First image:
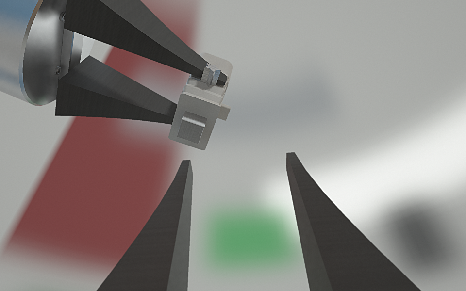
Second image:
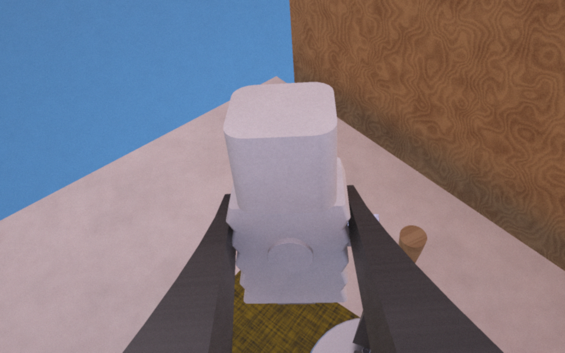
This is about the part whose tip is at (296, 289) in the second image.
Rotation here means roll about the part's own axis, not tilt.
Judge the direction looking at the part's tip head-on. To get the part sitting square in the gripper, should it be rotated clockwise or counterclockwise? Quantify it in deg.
clockwise, 4°
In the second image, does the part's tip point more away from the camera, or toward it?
away
